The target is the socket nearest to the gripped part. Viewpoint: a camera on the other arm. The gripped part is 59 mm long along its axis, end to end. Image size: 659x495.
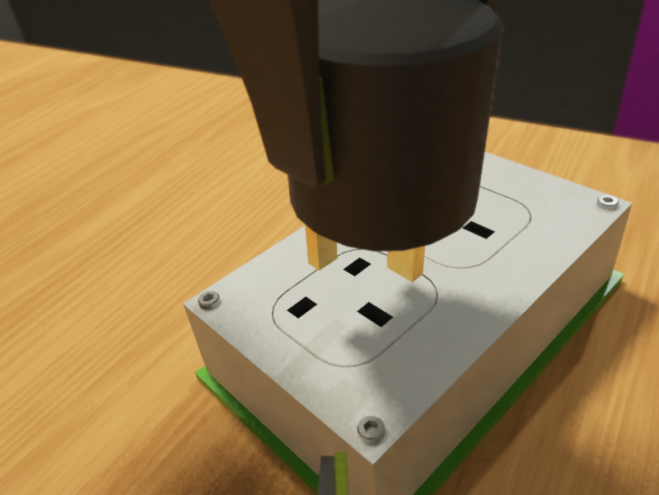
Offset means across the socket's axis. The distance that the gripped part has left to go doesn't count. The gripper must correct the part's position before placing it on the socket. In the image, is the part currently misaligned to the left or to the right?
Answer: To the right

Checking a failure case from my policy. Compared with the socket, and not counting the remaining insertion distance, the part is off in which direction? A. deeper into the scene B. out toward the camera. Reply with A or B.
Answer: B

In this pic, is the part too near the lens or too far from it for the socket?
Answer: Too near

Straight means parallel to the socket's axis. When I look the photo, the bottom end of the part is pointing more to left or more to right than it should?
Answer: left

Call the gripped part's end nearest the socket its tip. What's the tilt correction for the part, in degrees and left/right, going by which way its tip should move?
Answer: 3° right

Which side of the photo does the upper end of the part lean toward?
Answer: The right.
